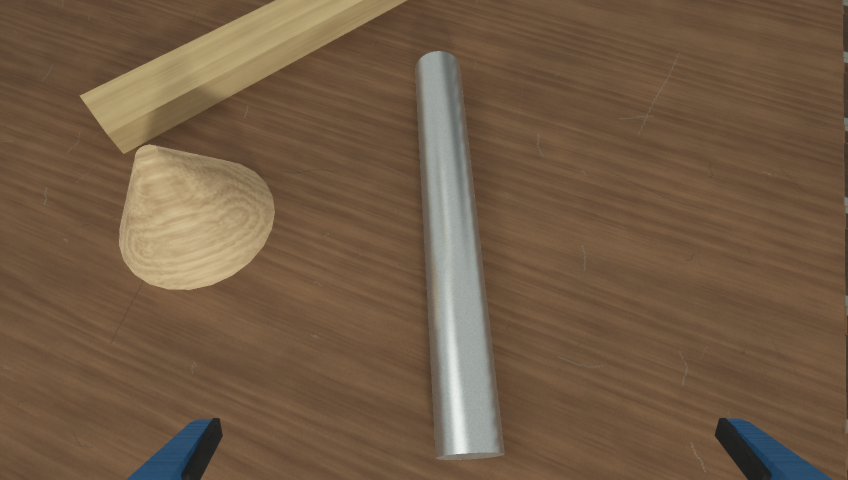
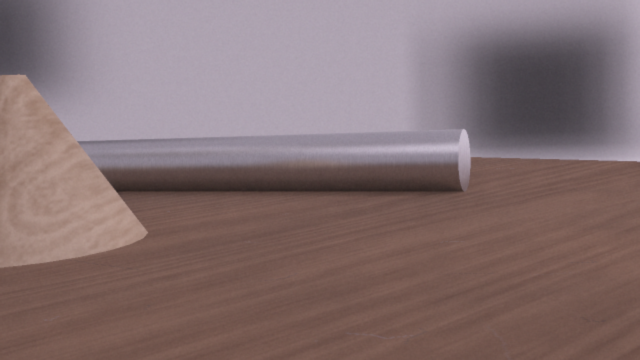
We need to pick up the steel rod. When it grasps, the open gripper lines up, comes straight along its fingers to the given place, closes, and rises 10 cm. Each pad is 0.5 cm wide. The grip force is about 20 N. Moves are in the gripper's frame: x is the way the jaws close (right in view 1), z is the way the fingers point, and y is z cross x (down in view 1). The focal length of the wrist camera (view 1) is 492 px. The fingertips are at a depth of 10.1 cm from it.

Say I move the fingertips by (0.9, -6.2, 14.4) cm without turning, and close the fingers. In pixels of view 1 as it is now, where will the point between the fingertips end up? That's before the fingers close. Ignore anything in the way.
(464, 75)

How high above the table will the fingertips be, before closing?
6.3 cm

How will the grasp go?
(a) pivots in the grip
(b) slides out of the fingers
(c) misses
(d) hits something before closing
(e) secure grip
c

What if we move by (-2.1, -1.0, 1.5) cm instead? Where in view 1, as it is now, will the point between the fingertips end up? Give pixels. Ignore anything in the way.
(372, 341)

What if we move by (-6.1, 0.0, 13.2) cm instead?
(309, 219)

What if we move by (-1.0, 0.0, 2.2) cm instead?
(419, 362)
